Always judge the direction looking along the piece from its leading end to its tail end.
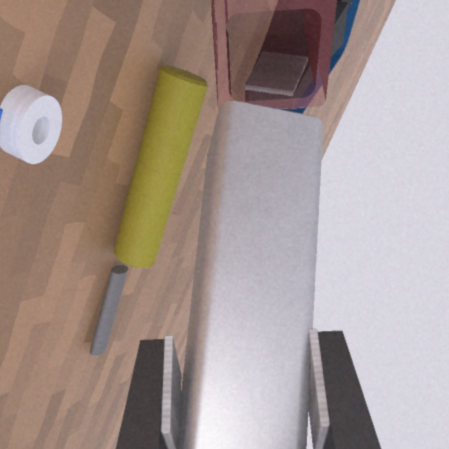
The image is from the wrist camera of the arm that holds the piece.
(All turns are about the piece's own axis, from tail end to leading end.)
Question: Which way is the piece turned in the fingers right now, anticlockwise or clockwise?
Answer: Anticlockwise
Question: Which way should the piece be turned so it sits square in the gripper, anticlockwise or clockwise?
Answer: Clockwise
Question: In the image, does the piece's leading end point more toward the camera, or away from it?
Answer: Away
